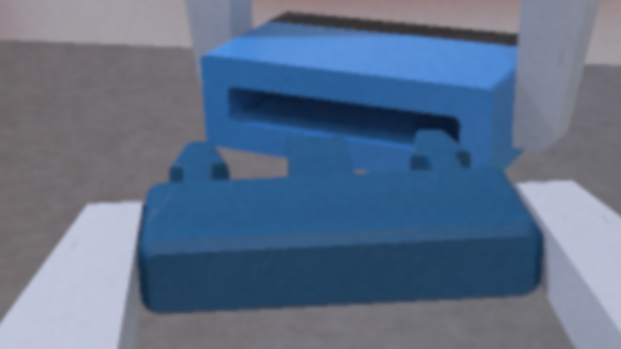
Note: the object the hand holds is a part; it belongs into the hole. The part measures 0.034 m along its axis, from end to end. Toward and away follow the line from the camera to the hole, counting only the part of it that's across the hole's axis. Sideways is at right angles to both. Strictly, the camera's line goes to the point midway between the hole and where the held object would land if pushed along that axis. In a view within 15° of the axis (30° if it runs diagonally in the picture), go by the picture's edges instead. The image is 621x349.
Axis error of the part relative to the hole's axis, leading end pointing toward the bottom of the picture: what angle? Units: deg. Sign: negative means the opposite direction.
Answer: -17
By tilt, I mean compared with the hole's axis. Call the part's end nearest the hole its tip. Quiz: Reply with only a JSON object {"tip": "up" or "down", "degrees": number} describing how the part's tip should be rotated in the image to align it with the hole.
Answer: {"tip": "down", "degrees": 17}
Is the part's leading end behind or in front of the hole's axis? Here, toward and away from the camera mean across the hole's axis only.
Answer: in front
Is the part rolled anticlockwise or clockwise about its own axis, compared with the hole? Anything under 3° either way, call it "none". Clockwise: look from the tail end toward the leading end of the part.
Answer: none
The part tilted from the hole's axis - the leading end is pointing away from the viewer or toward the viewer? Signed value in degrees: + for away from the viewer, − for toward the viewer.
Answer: 27
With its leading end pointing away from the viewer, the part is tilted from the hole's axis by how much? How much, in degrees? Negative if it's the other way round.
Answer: 27
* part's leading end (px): (315, 154)
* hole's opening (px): (338, 119)
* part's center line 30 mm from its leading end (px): (337, 255)
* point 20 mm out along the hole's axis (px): (264, 172)
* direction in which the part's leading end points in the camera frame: [-0.02, -0.40, 0.92]
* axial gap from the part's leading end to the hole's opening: 19 mm
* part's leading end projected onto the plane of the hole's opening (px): (383, 104)
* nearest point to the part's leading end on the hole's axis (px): (267, 170)
